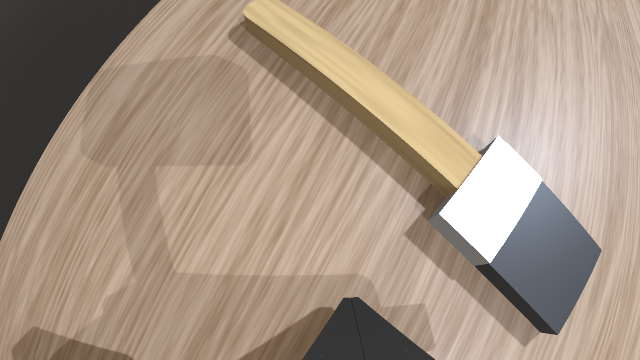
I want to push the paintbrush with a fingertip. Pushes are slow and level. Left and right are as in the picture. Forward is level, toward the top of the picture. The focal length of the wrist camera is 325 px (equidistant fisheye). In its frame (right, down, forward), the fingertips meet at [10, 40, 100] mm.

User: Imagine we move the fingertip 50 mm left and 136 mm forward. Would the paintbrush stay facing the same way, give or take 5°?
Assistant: Yes.
